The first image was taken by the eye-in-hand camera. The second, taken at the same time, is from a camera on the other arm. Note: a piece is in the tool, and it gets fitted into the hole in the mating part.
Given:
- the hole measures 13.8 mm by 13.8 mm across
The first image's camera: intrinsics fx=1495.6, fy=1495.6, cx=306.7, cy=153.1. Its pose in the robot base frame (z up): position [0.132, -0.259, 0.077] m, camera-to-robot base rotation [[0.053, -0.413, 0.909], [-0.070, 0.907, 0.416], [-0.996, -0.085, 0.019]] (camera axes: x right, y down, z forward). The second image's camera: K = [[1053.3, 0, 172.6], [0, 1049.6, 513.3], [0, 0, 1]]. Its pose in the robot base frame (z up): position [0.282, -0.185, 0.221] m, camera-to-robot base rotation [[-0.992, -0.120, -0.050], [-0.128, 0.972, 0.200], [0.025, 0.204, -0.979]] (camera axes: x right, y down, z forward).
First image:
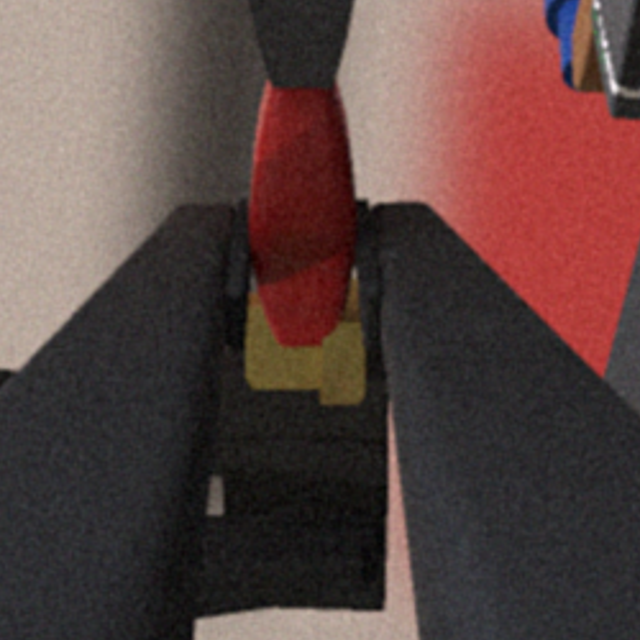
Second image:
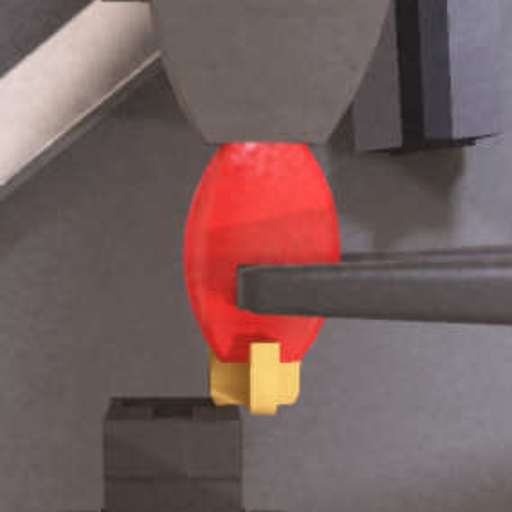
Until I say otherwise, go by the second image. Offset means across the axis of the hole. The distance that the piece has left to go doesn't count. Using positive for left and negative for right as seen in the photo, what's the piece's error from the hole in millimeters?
-11.3 mm
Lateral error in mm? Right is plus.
11.3 mm
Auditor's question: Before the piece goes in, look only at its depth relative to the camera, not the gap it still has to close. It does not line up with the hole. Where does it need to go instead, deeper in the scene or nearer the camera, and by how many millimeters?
Nearer the camera, 0.7 mm
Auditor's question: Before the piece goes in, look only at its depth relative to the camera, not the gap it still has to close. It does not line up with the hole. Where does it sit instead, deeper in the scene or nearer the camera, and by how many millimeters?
Deeper in the scene, 0.7 mm
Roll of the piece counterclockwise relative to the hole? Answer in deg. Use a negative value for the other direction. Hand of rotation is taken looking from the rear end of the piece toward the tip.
4
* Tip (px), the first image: (304, 382)
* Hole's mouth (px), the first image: (309, 339)
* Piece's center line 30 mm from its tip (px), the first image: (302, 105)
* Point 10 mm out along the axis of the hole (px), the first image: (308, 255)
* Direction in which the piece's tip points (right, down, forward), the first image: [0.01, 0.96, 0.29]
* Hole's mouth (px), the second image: (173, 407)
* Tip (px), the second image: (256, 406)
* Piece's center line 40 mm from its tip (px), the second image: (264, 90)
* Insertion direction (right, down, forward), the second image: [0.00, 0.96, 0.28]
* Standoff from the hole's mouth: 0.2 mm
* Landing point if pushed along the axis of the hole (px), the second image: (256, 407)
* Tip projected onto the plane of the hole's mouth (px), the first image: (304, 383)
